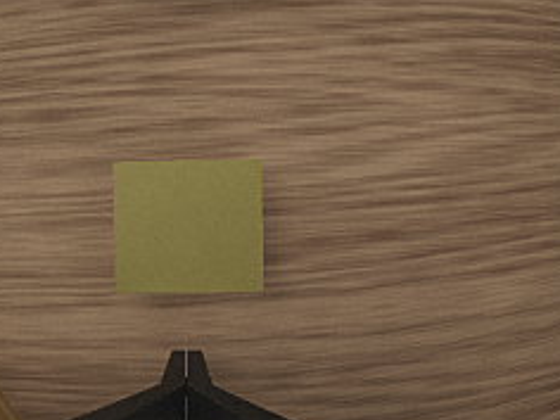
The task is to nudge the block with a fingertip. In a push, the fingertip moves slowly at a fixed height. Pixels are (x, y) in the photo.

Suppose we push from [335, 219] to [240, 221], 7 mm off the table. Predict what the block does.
It slides along with almost no turn.
